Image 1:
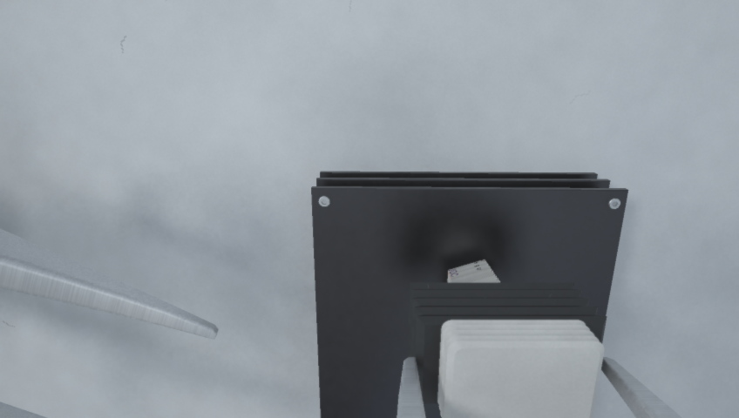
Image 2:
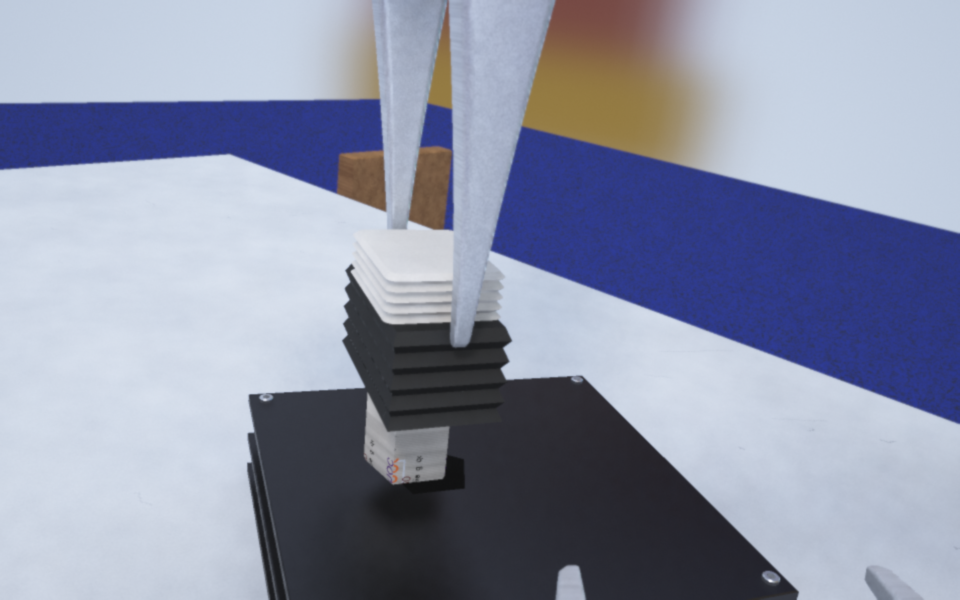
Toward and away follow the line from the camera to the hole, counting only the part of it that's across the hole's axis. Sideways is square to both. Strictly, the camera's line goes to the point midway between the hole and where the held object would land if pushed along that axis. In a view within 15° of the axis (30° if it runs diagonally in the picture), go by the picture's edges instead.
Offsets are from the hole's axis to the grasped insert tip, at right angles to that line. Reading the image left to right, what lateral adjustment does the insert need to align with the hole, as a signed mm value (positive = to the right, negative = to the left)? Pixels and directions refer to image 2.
+6 mm
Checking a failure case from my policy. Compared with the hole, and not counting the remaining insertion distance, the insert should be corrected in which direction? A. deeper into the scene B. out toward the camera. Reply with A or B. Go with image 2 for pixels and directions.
A
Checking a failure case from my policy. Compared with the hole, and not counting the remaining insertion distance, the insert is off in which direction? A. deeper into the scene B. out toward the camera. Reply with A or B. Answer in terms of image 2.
B
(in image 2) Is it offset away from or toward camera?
Toward
